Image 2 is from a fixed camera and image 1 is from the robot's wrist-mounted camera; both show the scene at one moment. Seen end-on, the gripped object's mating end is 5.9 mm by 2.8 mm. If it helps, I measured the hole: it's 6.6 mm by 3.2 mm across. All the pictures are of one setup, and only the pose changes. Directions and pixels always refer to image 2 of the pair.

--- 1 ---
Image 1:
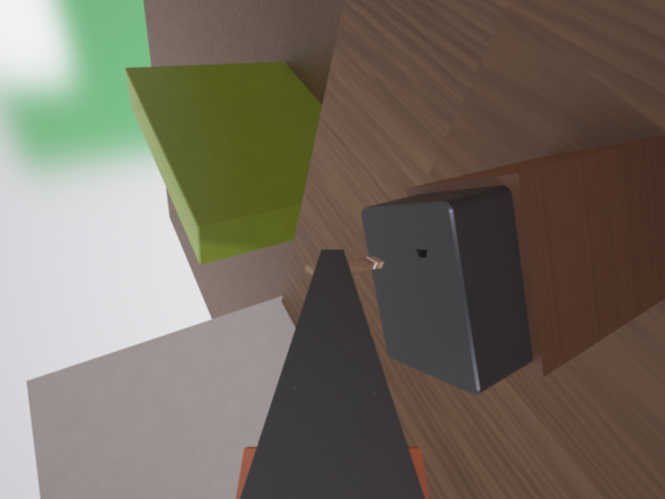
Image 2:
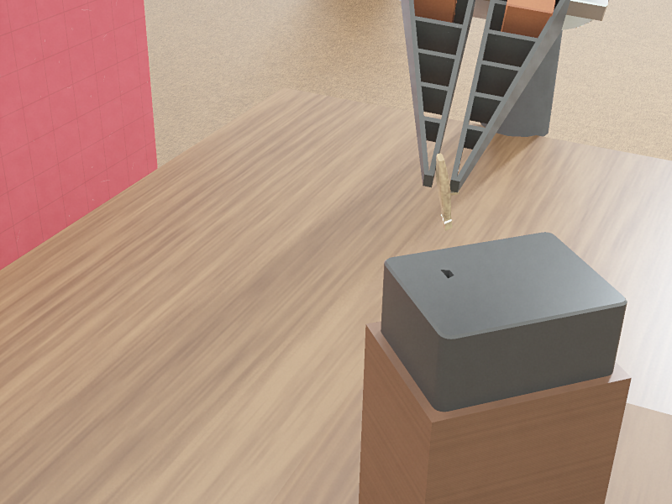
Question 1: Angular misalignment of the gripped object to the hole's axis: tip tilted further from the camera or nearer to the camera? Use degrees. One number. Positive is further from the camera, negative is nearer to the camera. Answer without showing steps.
+5
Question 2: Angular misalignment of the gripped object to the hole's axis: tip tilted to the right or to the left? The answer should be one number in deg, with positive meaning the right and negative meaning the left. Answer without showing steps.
+9
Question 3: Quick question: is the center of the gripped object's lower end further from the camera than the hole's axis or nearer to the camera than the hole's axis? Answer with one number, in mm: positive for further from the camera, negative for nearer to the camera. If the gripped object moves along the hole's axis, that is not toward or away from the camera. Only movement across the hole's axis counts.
-0.9
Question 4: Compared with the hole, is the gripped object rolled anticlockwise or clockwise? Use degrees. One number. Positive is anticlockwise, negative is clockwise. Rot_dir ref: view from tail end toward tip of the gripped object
-15
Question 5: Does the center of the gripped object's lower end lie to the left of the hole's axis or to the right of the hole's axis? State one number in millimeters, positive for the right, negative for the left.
-1.6

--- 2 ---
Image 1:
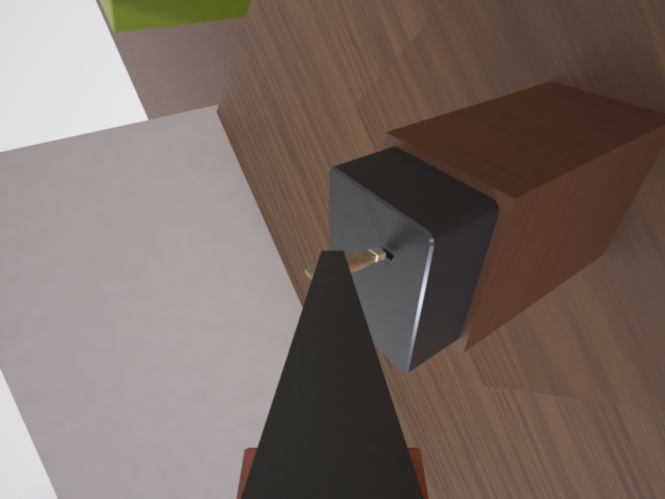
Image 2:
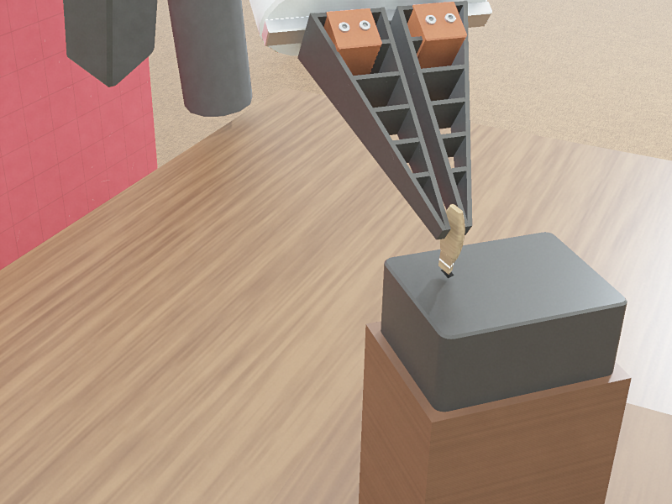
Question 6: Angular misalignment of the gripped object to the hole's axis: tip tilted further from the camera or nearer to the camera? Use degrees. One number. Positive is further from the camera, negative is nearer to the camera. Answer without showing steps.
+10
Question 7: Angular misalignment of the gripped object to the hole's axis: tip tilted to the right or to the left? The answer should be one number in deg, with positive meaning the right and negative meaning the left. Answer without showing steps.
-3
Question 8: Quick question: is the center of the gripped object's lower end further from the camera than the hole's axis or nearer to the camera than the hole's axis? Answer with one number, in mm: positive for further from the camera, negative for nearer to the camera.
-1.0
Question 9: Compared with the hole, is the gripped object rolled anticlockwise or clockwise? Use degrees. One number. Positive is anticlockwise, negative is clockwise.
+17
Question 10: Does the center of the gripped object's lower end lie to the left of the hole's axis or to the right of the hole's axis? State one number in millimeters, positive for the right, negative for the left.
-0.8

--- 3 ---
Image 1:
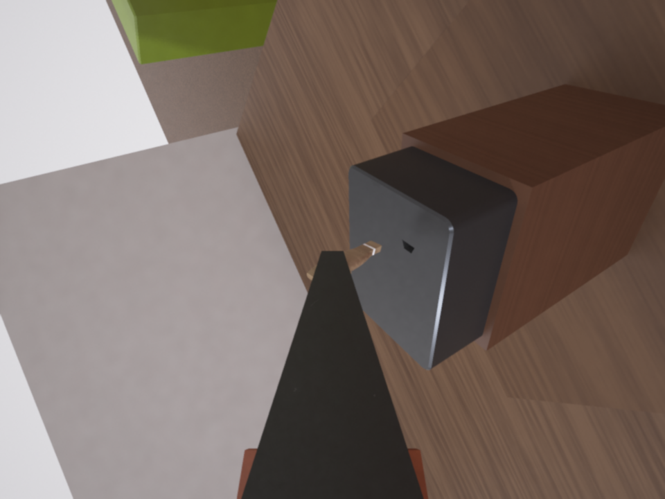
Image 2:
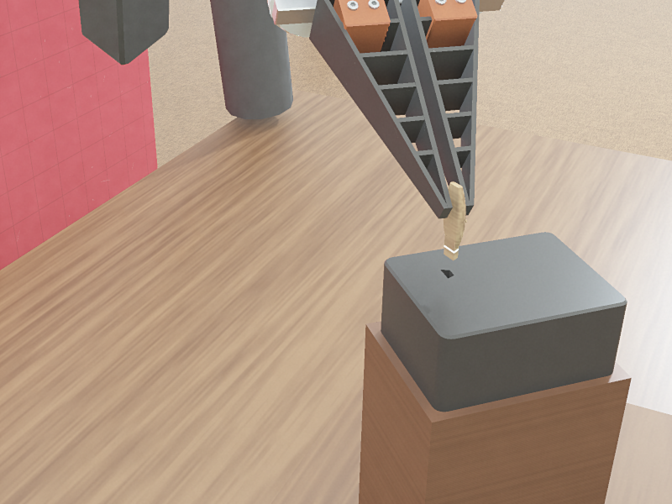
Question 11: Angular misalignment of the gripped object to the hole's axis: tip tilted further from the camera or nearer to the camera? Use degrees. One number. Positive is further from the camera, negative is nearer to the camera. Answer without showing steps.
-2
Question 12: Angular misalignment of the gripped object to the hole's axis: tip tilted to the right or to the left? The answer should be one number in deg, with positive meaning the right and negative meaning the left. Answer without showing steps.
+1
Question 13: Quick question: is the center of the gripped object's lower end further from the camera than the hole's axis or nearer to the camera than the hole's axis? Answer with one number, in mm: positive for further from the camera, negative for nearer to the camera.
-5.4
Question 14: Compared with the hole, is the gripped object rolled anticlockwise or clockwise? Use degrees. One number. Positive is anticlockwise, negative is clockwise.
+10
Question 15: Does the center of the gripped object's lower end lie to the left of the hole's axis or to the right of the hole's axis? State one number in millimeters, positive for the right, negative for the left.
+0.8
